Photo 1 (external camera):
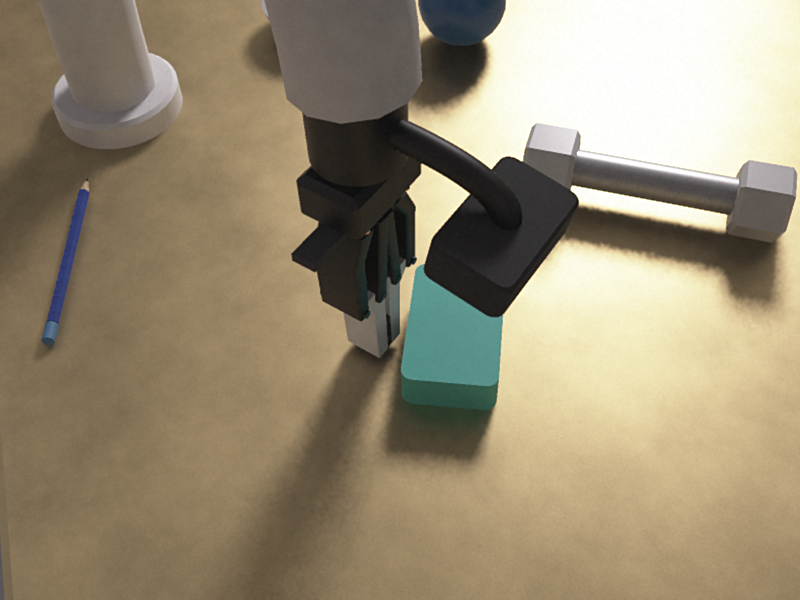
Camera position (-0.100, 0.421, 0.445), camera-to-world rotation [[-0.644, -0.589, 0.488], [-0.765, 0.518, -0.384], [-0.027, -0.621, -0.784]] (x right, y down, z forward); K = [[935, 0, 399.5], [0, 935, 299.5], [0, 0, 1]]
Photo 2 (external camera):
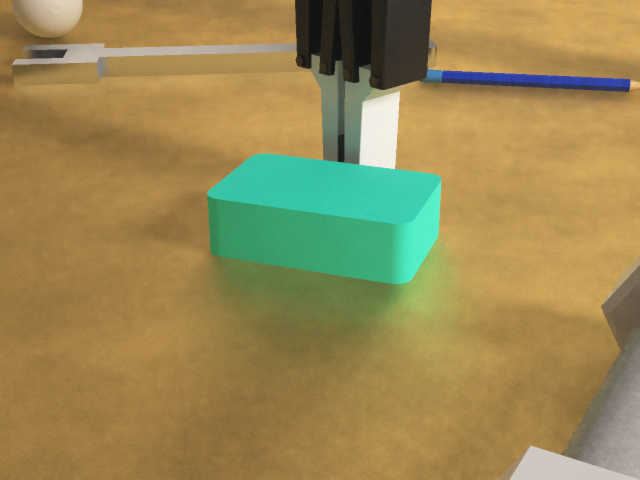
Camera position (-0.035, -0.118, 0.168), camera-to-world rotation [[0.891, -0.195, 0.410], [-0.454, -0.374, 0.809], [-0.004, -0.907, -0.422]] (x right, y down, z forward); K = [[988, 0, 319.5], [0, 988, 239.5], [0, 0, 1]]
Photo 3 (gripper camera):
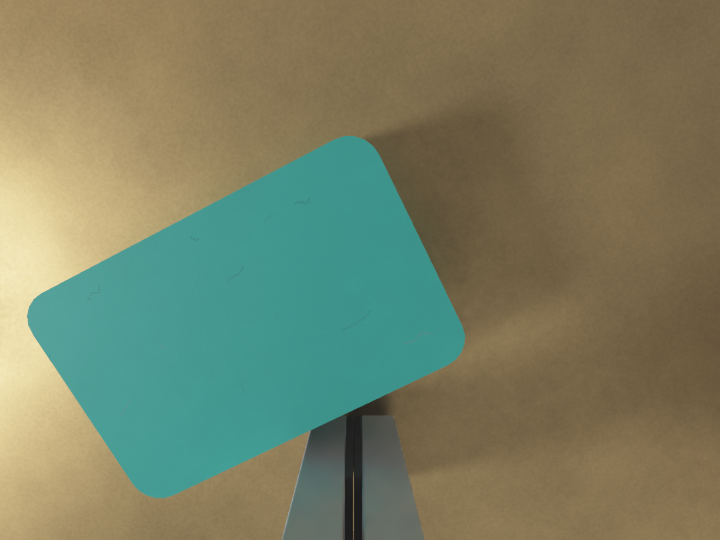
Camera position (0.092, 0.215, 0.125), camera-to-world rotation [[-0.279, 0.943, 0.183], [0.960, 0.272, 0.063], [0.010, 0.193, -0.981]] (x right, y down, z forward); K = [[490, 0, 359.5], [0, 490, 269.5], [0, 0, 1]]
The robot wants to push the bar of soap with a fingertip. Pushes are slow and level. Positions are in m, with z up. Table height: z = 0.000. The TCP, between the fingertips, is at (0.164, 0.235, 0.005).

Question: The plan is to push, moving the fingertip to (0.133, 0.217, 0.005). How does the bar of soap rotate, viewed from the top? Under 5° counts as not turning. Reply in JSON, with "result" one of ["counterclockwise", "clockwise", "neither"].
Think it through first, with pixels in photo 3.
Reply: The push goes from (353, 454) to (320, 331).
In photo 3, it goes mostly up.
The center of mass is at (258, 314). Projected to the push's height, it's at (264, 306).
The push's line passes right of the center of mass.
Pushing up, right of the center of mass, turns it counterclockwise.
Answer: {"result": "counterclockwise"}

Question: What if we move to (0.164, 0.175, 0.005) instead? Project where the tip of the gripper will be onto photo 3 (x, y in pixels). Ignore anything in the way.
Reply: (133, 398)
